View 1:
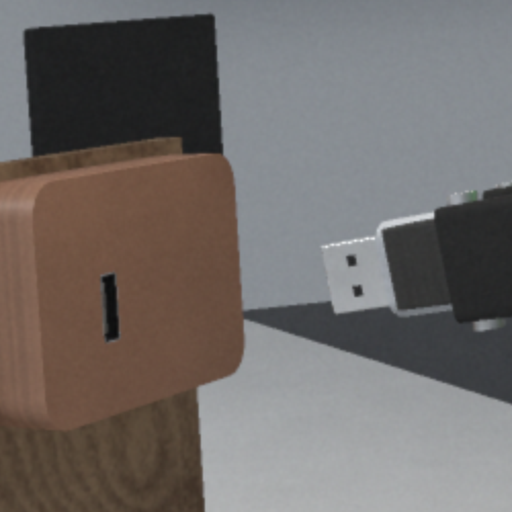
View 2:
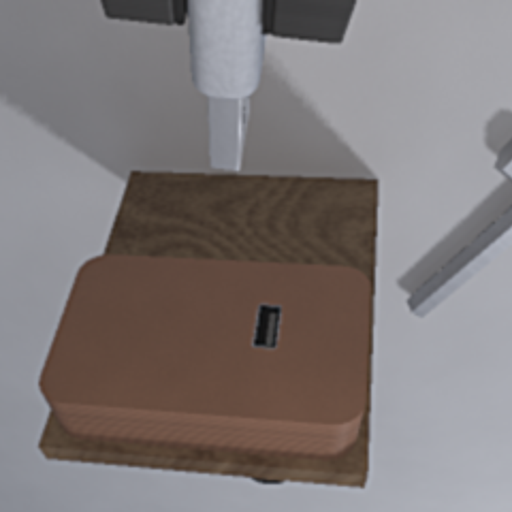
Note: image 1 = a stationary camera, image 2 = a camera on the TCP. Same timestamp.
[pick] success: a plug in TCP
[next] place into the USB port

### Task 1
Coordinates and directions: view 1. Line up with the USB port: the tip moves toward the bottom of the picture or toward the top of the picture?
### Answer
Down

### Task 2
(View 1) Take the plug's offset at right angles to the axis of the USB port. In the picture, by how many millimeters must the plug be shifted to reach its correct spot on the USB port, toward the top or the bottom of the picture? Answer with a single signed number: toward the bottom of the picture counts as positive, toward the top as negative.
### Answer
+6.0 mm

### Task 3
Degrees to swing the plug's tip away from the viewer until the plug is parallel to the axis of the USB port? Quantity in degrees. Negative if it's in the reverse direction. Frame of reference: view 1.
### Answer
-7

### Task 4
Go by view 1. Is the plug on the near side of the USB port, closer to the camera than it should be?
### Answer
No

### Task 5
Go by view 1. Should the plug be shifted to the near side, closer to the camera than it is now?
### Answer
Yes

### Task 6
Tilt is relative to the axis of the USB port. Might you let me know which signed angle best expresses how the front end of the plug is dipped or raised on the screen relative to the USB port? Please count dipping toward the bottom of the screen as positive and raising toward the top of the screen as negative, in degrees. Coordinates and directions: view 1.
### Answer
+8°

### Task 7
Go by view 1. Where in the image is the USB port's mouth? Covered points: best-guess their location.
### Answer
(110, 307)

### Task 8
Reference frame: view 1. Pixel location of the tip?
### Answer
(333, 278)

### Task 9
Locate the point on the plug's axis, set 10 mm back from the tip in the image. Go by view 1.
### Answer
(383, 270)

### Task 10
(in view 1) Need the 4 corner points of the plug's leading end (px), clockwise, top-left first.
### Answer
(319, 246), (333, 242), (347, 310), (333, 314)

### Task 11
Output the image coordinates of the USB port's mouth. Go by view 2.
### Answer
(267, 326)

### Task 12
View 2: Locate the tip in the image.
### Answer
(230, 139)

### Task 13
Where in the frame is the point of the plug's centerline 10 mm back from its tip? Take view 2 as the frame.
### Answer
(230, 70)

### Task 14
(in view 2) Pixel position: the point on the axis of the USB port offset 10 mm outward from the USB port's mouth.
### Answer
(267, 290)

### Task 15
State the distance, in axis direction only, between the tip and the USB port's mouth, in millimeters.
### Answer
43.3 mm

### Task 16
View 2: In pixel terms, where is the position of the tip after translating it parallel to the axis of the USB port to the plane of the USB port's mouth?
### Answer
(242, 342)

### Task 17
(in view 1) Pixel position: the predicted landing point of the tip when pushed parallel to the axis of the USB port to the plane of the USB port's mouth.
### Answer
(123, 275)

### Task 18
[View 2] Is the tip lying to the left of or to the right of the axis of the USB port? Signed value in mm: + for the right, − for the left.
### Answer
-5.8

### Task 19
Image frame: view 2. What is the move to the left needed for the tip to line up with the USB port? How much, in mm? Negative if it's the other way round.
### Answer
-5.8

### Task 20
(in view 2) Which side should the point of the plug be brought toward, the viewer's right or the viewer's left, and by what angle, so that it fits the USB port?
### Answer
The viewer's right, 4°

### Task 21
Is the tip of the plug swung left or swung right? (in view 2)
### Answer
It's swung left.
